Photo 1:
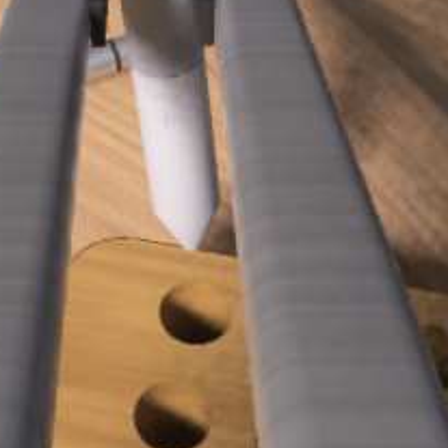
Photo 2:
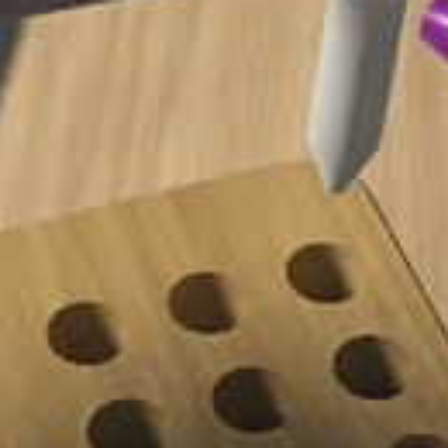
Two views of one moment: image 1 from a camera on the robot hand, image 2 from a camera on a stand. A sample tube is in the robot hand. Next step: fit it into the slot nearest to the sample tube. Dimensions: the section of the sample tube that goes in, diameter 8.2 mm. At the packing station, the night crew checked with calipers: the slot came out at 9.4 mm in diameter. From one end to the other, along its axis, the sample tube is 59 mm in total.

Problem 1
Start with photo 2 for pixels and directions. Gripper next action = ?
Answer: Swing the sample tube's back end 10° closer to the camera, pivoting on its leading end. Move the sample tube 0.7 mm closer to the camera. Then push it straight in.
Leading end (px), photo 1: (191, 245)
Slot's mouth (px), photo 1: (195, 312)
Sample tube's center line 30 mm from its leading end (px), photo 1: (165, 48)
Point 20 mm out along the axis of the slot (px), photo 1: (198, 214)
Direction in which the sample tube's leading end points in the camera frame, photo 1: [0.12, 0.85, 0.51]
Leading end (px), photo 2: (334, 189)
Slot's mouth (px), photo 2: (325, 272)
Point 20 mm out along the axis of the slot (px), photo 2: (340, 156)
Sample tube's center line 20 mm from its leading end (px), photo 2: (360, 44)
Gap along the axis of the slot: 13.7 mm
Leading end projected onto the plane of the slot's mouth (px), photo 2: (324, 267)
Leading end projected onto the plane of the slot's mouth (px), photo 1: (190, 310)

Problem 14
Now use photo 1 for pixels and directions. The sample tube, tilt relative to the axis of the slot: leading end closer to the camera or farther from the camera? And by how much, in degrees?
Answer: Closer, 7°

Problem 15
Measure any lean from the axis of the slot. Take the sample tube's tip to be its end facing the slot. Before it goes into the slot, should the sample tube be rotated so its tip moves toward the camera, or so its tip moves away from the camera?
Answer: It should be rotated so its tip moves away from the camera.
